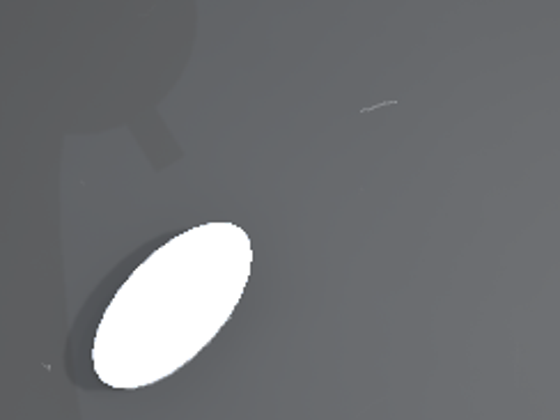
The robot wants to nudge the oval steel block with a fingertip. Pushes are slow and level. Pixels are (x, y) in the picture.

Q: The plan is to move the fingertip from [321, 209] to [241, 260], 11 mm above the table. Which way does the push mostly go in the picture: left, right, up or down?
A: left

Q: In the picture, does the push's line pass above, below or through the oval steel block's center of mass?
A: Through it

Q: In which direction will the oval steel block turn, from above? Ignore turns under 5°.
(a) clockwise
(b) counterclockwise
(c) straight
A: c
